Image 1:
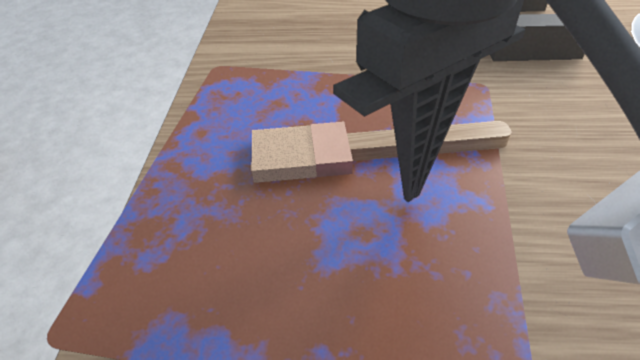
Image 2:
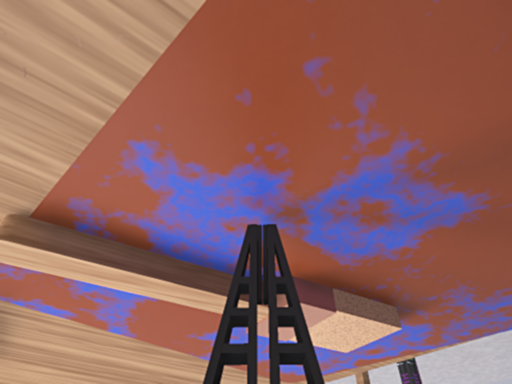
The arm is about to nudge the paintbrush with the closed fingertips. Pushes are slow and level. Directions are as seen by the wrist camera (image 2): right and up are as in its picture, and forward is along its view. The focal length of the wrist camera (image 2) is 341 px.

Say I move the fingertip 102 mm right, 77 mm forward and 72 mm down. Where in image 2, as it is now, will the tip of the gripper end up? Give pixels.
(429, 333)

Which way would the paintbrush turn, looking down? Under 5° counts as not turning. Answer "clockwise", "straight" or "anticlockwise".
straight

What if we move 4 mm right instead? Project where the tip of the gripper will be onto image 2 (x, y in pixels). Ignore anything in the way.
(273, 228)
